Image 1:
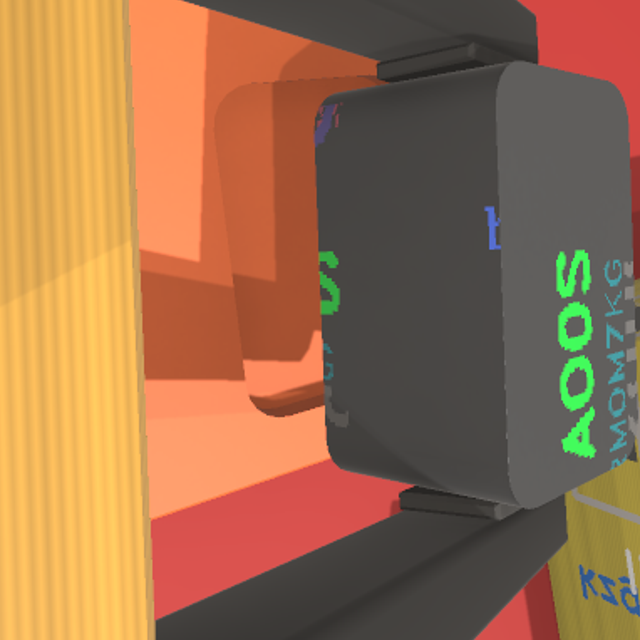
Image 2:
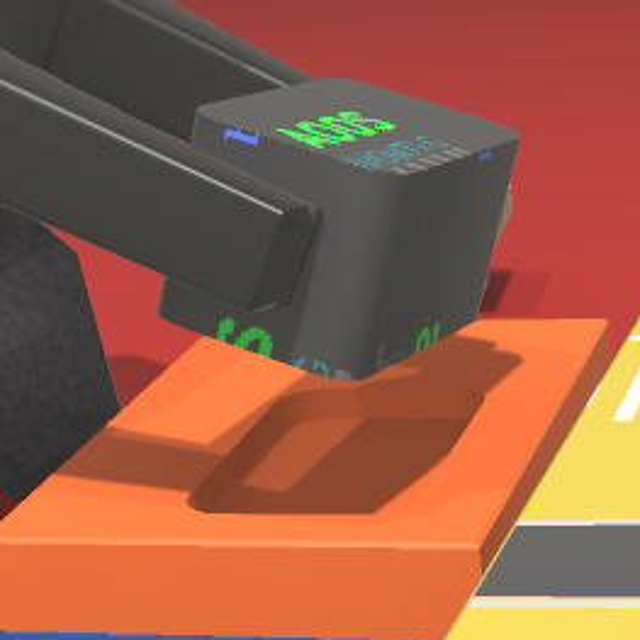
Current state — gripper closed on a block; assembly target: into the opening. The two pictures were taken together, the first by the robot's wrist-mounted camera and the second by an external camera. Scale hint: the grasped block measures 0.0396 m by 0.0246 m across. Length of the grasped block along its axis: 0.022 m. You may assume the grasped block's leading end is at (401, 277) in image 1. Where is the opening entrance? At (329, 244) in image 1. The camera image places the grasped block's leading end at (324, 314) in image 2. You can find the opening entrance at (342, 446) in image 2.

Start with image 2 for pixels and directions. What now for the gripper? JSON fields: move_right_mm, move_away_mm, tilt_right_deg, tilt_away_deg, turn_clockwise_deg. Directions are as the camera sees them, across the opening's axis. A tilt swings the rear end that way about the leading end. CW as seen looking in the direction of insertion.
{"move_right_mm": 0.4, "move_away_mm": 1.9, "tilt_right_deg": -18, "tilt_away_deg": 2, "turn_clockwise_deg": -9}
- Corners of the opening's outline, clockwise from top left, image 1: (208, 86), (403, 72), (429, 373), (251, 427)
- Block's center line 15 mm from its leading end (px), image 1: (512, 278)
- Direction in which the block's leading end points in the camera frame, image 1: [-0.78, 0.02, 0.62]
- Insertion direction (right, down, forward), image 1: [-0.57, -0.11, 0.81]
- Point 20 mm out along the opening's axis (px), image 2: (324, 278)
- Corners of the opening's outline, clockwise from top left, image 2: (287, 388), (493, 387), (408, 515), (173, 513)
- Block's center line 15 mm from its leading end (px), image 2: (352, 186)
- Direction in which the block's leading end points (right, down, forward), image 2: [-0.22, 0.92, 0.32]
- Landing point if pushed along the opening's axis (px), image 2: (339, 452)
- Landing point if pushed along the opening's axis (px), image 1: (332, 259)
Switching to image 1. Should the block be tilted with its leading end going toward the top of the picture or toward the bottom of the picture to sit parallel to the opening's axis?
Up
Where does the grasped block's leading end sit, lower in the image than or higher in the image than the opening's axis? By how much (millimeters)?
1.7 mm lower
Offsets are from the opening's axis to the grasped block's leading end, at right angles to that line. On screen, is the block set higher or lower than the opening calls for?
lower
